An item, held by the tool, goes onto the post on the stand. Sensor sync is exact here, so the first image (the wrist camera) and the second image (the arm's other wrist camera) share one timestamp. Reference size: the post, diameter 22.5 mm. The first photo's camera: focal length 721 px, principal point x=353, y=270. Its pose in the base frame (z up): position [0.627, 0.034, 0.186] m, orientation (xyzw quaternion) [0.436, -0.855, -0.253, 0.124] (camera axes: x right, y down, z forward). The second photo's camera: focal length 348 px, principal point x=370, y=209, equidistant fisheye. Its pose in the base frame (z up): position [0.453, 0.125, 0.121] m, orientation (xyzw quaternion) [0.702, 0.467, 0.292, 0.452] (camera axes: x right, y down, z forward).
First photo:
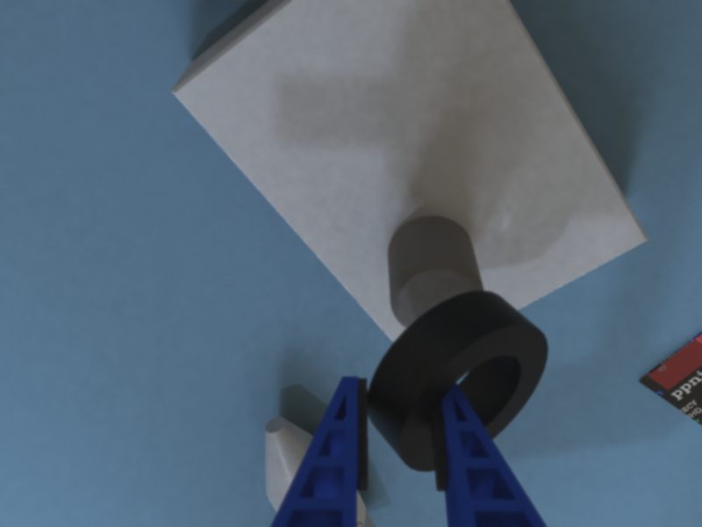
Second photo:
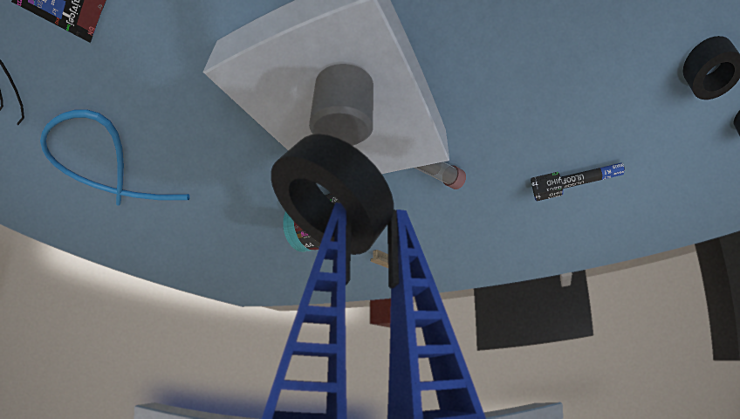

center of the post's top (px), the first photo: x=437, y=303
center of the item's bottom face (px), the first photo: x=440, y=364
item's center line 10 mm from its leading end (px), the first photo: x=471, y=395
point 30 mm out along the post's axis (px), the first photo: x=451, y=389
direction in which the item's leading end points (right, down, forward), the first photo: [-0.54, -0.54, 0.64]
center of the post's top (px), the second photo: x=340, y=131
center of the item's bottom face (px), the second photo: x=341, y=185
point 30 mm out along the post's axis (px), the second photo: x=335, y=209
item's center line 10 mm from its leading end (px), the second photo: x=322, y=205
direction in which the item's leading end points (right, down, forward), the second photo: [0.52, -0.65, 0.55]
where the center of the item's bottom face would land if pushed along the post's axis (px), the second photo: x=344, y=130
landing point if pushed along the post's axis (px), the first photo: x=432, y=304
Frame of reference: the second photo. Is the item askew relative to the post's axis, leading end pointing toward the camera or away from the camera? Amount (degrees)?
away, 12 degrees
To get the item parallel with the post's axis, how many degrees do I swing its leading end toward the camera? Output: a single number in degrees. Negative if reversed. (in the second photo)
12
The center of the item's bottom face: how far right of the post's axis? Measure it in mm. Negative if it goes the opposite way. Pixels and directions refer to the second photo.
1.3
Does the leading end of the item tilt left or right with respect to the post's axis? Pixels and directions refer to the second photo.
right
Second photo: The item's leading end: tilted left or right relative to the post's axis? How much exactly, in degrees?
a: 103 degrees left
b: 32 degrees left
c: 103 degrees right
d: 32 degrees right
d
